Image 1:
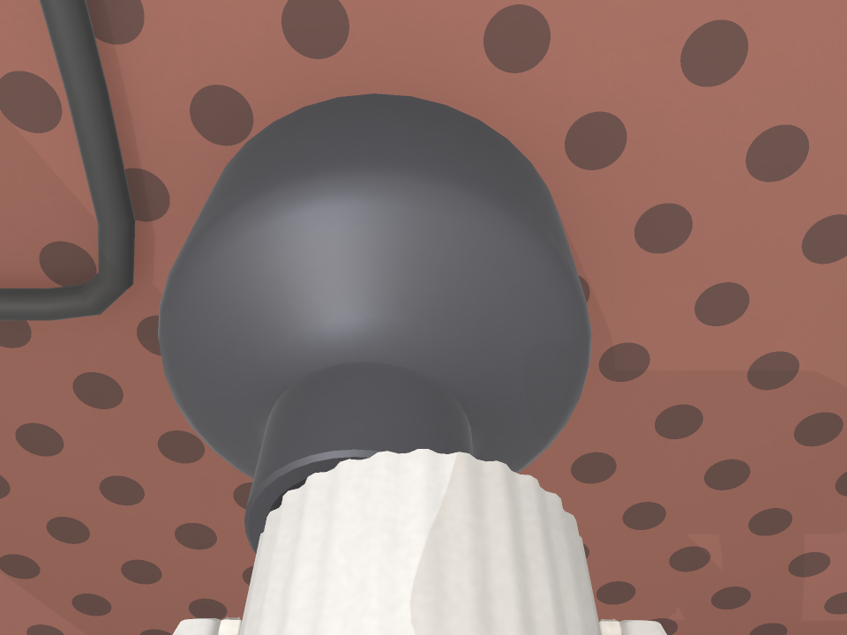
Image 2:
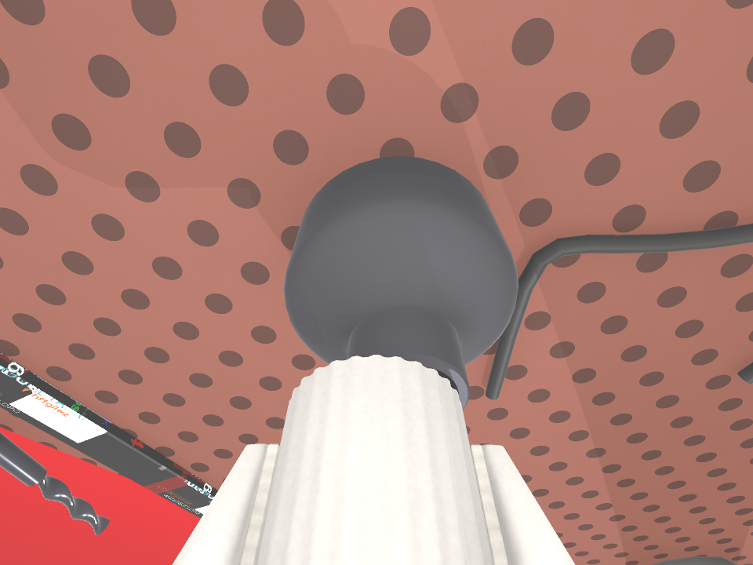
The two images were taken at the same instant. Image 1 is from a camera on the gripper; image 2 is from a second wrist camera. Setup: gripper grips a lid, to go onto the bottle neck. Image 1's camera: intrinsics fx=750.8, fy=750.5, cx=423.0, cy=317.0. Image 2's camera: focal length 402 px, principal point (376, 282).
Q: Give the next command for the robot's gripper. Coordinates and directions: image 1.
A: Shift the lid 6 mm to the left and 1 mm further from the camera. Then slide it straight on.
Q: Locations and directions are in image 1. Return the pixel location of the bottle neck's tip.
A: (361, 536)
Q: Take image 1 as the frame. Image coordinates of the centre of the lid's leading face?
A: (420, 561)
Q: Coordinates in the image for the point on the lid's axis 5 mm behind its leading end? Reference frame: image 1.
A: (420, 611)
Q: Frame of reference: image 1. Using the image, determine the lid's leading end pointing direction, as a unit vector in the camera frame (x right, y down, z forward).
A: [0.00, -0.60, 0.80]
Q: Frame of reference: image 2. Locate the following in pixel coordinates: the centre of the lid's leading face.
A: (375, 414)
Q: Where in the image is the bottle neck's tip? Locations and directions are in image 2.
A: (407, 399)
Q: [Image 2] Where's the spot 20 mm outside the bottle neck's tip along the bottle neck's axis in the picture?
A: (415, 522)
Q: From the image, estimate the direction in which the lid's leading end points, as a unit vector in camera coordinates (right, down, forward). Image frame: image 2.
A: [0.00, -0.60, 0.80]
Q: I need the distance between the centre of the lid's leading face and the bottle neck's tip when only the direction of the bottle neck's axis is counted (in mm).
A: 3 mm
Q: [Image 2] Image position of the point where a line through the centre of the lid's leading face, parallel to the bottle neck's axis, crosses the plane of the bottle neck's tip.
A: (375, 399)
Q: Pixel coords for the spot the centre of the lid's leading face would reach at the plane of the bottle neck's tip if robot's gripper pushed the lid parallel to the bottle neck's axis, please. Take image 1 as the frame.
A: (421, 534)
